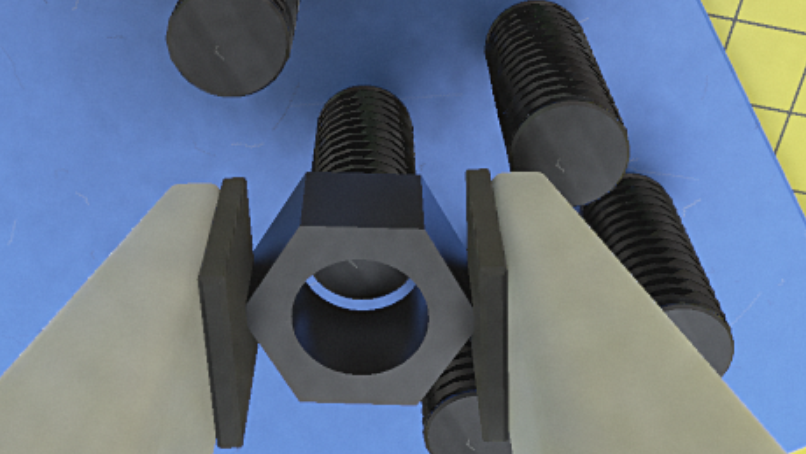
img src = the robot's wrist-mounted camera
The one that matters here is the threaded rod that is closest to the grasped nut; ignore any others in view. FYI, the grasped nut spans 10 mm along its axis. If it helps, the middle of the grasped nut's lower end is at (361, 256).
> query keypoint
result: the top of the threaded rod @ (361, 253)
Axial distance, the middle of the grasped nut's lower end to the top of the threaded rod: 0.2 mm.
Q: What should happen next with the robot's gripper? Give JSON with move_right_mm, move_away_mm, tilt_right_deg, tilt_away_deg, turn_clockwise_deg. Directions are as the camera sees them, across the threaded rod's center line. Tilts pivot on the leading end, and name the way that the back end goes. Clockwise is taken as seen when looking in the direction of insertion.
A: {"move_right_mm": 0.0, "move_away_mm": -0.3, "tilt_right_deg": 0, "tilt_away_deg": 0, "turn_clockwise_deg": 0}
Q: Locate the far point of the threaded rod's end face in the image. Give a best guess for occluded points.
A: (360, 301)
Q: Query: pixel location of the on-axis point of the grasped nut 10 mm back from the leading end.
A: (360, 317)
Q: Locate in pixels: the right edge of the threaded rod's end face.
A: (419, 254)
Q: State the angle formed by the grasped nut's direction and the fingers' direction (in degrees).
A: 0°
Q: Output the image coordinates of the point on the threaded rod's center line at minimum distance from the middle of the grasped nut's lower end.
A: (361, 254)
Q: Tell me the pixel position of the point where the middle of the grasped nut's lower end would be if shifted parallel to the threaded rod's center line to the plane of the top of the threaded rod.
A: (361, 255)
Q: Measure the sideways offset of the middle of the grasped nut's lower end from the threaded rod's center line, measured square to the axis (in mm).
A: 0 mm
